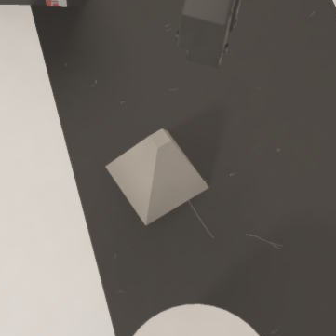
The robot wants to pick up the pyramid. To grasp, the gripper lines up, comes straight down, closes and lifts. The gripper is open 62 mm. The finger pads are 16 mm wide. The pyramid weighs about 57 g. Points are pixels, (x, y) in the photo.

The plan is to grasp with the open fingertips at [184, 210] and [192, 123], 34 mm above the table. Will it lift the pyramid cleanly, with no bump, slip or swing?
No.
